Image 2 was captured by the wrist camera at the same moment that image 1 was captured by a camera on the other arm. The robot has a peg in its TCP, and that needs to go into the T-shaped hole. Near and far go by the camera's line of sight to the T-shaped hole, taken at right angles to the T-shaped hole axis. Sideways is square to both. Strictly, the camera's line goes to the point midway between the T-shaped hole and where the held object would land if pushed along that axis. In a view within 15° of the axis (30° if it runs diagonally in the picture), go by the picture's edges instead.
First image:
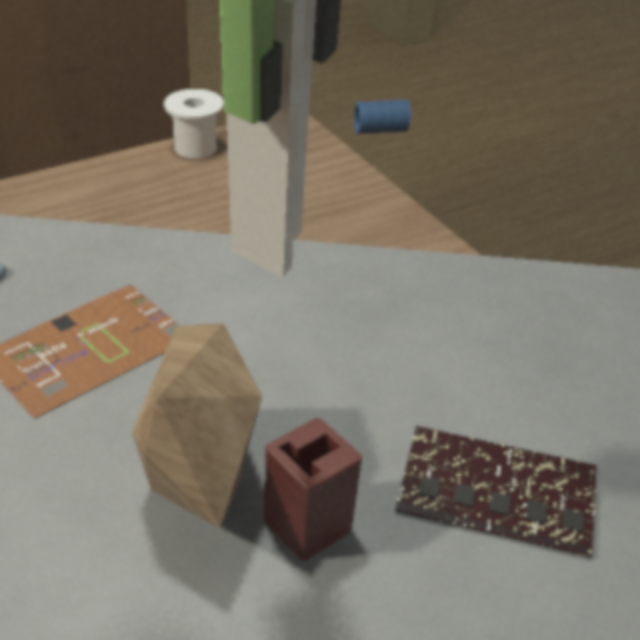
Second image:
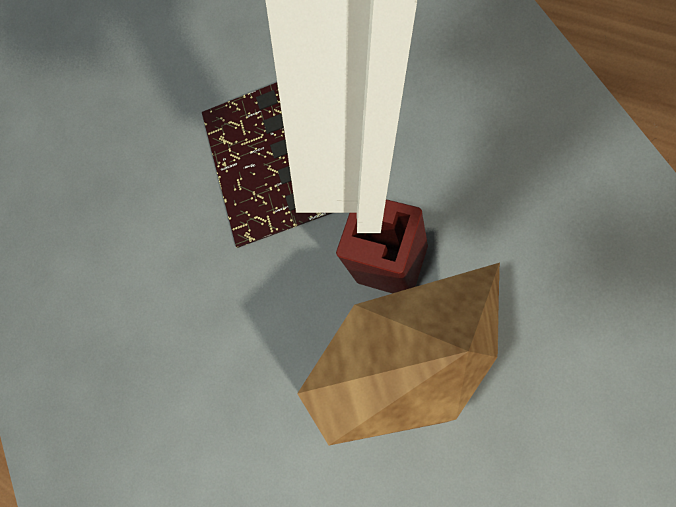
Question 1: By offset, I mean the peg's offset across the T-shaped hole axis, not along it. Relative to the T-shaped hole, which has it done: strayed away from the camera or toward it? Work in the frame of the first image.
away
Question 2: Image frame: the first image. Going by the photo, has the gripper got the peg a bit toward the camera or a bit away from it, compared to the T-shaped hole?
A bit away from the camera, 8.2 mm.
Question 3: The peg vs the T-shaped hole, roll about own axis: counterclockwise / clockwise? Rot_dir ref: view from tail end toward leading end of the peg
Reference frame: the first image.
counterclockwise
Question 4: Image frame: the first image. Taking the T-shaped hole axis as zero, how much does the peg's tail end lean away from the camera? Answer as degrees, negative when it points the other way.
-13
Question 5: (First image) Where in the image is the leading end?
[273, 245]
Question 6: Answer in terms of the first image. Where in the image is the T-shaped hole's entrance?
[313, 450]
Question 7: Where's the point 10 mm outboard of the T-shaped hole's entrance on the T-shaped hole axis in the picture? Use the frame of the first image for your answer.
[315, 431]
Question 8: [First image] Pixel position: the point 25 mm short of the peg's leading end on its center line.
[275, 181]
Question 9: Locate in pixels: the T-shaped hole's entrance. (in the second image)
[378, 231]
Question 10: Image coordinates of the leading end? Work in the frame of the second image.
[338, 195]
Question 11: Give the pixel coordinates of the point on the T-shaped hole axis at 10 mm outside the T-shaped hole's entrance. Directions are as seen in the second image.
[374, 222]
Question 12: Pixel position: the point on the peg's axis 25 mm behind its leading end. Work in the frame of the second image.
[338, 126]
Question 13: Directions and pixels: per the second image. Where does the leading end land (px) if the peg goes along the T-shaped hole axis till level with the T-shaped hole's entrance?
[383, 281]
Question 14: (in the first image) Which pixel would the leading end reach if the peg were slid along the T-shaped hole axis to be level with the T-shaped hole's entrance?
[268, 431]
